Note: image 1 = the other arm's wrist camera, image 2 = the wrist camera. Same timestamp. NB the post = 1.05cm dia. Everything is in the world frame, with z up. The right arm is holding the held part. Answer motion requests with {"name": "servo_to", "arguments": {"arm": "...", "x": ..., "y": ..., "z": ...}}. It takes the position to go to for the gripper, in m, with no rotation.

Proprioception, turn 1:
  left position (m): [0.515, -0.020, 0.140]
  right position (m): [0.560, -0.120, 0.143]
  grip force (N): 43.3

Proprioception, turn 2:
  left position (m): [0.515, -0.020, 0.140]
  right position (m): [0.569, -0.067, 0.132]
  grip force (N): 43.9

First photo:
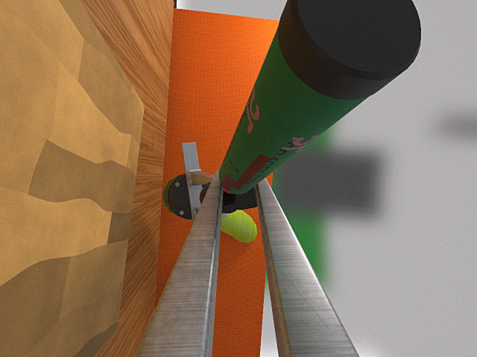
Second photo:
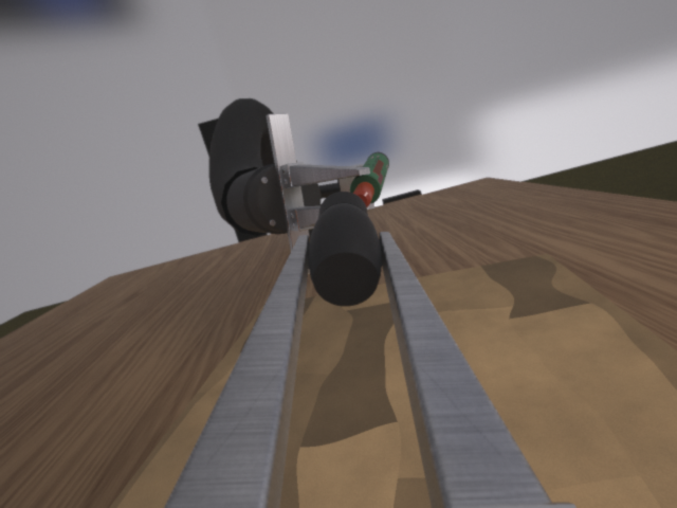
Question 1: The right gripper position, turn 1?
[0.560, -0.120, 0.143]
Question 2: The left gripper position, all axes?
[0.515, -0.020, 0.140]
